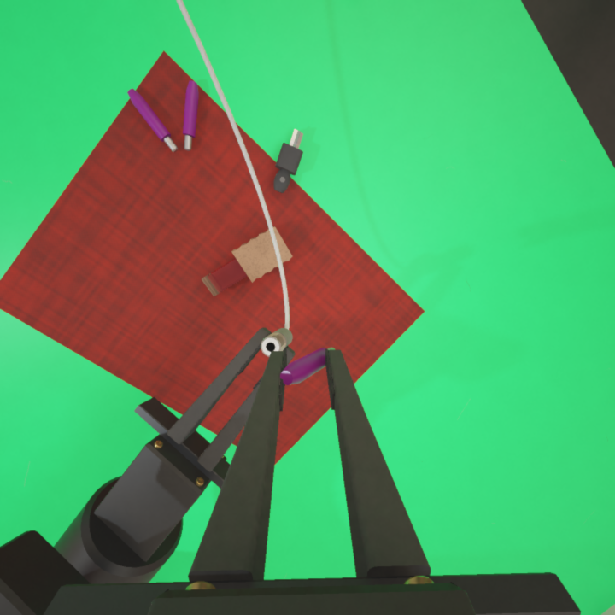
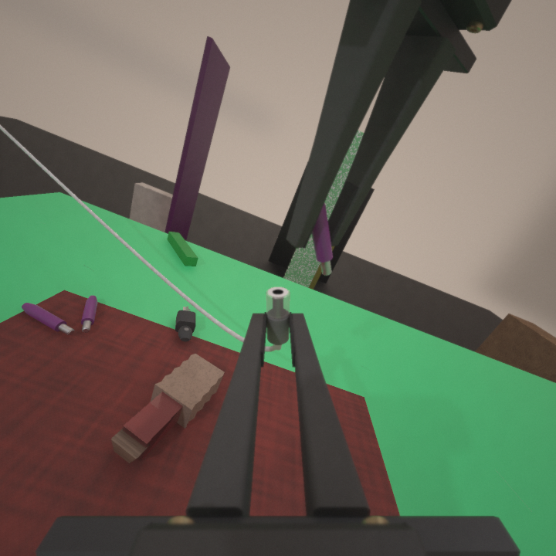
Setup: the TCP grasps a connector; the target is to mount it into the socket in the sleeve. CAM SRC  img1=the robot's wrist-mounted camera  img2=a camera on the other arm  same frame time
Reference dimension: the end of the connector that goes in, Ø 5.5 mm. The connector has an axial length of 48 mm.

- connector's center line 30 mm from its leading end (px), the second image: [319, 226]
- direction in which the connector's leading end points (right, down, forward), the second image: [0.24, 0.78, 0.58]
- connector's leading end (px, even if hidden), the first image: [332, 352]
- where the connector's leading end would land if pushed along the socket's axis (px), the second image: [326, 274]
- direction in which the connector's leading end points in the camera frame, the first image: [0.46, -0.08, 0.89]
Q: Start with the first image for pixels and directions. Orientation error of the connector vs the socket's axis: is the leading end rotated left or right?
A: right
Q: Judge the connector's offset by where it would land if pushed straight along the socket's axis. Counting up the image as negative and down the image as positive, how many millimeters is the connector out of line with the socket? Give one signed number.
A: +1.2 mm
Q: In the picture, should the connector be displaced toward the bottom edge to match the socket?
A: No
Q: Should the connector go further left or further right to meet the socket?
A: left
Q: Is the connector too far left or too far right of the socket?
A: right
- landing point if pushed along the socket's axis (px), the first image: [332, 351]
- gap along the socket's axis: 0.7 mm
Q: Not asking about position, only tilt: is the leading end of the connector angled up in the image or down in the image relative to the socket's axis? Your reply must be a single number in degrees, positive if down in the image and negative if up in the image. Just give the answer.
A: 1
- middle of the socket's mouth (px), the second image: [278, 292]
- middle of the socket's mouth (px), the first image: [270, 346]
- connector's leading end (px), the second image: [327, 273]
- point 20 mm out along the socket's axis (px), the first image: [258, 356]
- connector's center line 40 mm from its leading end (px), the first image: [295, 372]
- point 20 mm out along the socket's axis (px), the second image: [278, 255]
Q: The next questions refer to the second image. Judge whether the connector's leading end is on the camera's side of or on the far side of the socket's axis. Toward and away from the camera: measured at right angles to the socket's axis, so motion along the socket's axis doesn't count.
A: far side
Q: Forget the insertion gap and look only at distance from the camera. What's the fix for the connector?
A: Move it toward the camera.
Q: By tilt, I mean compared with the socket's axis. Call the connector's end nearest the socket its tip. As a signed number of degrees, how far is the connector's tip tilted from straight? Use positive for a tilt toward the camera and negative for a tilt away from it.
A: -12°
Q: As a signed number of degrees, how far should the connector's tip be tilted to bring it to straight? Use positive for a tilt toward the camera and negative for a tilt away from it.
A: +12°
